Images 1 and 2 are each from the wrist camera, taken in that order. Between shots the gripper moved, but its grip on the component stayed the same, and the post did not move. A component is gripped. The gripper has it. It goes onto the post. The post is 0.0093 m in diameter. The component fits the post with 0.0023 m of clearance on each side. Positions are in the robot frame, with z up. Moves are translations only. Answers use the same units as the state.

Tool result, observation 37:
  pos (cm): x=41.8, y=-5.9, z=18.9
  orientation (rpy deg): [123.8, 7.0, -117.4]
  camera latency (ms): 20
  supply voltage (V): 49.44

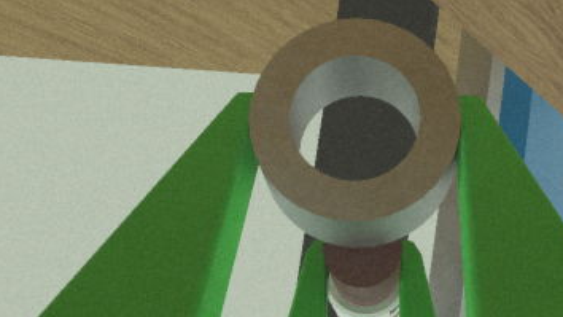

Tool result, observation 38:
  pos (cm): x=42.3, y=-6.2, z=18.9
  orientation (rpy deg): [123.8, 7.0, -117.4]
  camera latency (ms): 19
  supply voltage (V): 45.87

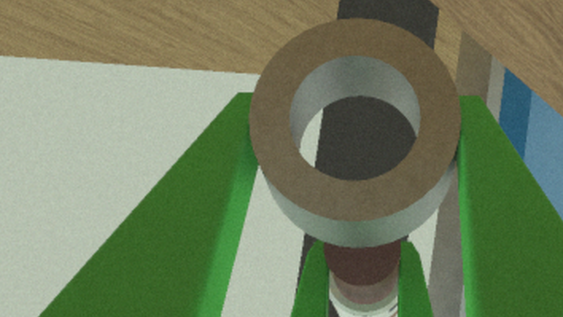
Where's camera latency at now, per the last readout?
19 ms
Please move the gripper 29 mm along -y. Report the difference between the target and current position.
x=0.0, y=-2.9, z=0.0
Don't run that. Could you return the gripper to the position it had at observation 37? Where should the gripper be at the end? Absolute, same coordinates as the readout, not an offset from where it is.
x=41.8, y=-5.9, z=18.9
